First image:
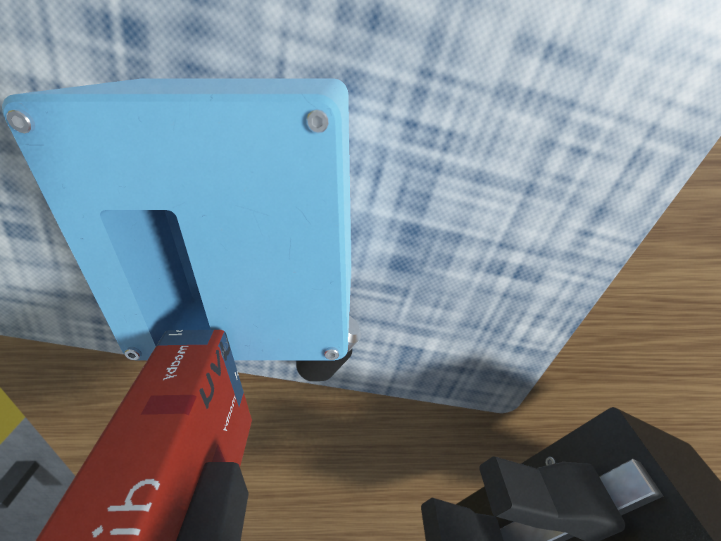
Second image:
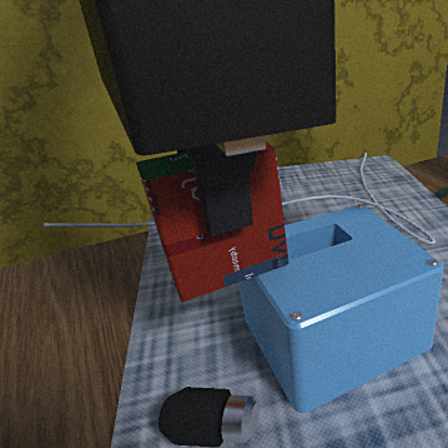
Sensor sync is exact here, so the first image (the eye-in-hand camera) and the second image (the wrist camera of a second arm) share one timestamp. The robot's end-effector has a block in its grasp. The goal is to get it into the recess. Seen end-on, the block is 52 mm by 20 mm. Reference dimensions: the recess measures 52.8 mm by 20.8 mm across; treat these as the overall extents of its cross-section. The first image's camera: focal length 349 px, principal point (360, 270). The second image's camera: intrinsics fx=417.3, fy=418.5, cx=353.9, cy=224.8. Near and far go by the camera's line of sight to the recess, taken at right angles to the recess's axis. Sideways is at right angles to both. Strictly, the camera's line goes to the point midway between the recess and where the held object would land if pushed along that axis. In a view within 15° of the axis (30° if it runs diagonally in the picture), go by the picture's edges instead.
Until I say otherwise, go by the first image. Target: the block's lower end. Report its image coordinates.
(213, 381)
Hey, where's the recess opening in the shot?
(165, 290)
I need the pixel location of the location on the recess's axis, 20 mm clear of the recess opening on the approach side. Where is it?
(128, 334)
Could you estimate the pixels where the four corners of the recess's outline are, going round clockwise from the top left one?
(97, 209), (174, 209), (217, 351), (158, 351)
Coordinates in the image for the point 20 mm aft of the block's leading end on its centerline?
(192, 433)
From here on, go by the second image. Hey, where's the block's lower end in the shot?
(232, 270)
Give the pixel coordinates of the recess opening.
(302, 243)
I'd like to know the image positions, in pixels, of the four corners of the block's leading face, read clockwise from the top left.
(171, 277), (274, 243), (290, 263), (181, 302)
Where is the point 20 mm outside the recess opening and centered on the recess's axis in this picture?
(300, 211)
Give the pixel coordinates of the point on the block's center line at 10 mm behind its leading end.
(228, 254)
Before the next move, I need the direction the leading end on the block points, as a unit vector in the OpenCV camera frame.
[0.01, 0.84, 0.54]
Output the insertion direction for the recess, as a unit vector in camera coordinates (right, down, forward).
[-0.01, 0.86, 0.51]
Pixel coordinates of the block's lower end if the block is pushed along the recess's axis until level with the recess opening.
(232, 272)
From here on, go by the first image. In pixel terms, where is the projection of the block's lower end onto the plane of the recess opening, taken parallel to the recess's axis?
(214, 378)
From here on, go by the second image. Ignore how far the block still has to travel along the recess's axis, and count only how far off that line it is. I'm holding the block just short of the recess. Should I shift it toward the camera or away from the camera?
I should shift it away from the camera.
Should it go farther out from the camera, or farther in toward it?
Farther out from the camera, 18.4 mm.
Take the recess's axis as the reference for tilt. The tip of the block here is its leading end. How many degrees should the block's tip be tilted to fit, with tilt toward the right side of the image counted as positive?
-2°
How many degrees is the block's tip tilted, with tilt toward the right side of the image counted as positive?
2°
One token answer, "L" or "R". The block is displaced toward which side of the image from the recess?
L
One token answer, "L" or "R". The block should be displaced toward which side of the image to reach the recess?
R
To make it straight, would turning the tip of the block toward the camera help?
Yes
